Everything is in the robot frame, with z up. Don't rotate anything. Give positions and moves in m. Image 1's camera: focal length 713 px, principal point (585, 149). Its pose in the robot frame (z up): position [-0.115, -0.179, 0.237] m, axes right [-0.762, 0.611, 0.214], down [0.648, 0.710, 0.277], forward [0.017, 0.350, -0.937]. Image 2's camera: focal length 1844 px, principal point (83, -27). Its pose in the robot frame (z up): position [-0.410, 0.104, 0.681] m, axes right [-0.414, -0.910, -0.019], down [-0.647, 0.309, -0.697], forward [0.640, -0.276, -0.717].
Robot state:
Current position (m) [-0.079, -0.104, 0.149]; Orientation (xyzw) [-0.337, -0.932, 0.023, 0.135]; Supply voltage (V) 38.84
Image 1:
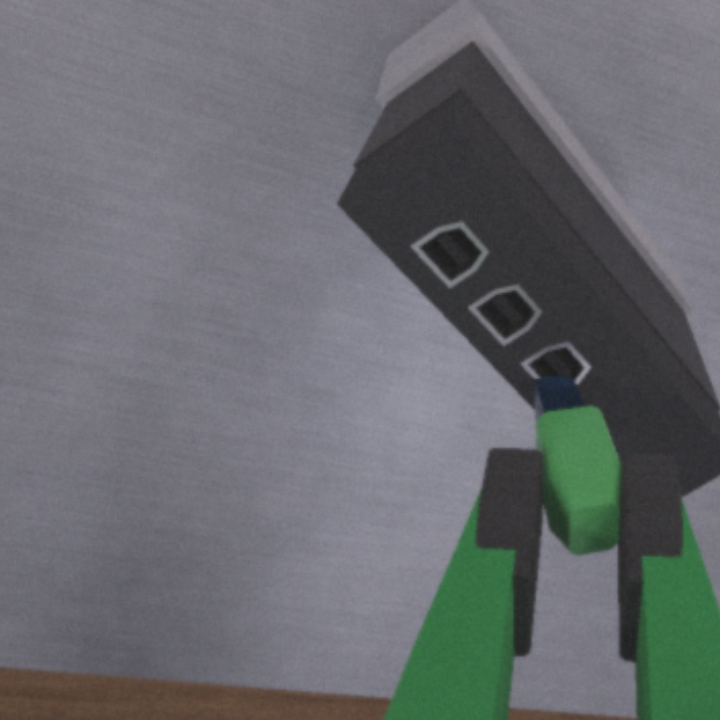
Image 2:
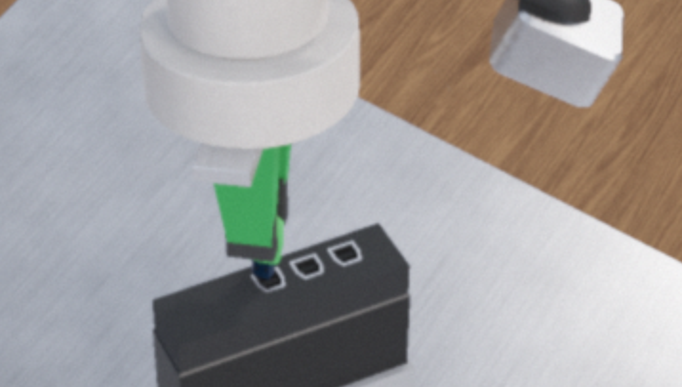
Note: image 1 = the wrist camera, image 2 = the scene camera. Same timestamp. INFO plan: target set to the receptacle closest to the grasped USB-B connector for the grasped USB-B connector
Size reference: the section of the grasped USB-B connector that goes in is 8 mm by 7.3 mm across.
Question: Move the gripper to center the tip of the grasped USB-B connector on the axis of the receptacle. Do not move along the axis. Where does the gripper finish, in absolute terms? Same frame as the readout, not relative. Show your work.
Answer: Now at [-0.079, -0.104, 0.149]
Move by [-0.002, -0.001, 0.000]
x: -0.079 - 0.002 = -0.081
y: -0.104 - 0.001 = -0.105
z: 0.149 + 0.000 = 0.149
=> [-0.081, -0.105, 0.149]
